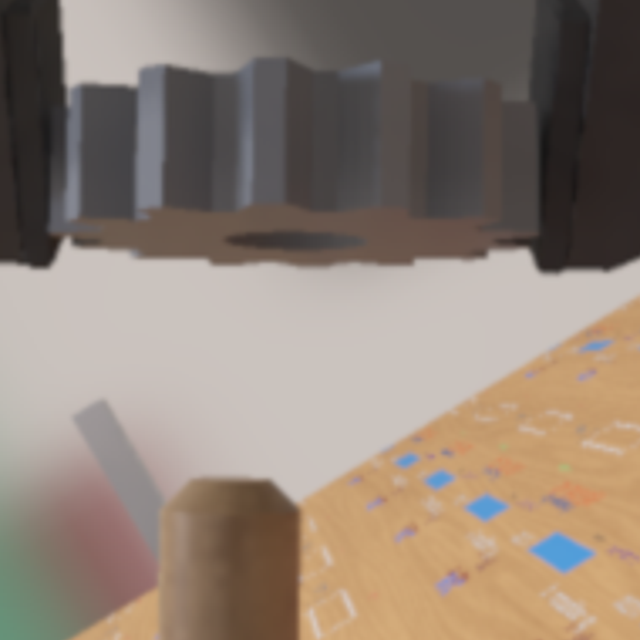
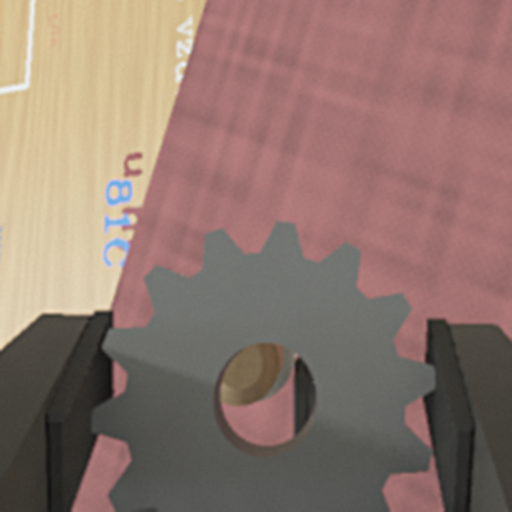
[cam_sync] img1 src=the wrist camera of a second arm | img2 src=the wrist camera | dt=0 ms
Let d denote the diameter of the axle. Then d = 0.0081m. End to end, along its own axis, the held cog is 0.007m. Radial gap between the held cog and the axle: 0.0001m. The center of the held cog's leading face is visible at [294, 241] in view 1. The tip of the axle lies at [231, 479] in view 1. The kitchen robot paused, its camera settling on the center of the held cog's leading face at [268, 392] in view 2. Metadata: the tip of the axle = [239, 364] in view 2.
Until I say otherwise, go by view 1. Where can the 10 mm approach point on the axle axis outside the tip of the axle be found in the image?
[233, 305]
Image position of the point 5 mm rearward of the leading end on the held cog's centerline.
[295, 154]
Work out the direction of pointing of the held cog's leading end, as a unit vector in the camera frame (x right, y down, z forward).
[-0.01, 1.00, -0.07]
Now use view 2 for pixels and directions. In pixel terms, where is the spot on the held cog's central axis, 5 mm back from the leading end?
[266, 396]
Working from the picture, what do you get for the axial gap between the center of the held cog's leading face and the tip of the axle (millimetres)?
13.6 mm
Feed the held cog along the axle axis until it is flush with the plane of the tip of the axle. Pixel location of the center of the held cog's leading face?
[273, 380]
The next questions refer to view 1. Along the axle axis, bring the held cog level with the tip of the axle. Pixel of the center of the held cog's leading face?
[292, 481]
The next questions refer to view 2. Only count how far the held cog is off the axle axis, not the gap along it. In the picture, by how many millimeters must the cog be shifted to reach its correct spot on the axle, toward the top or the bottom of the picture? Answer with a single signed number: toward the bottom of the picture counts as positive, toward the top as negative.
-1.5 mm
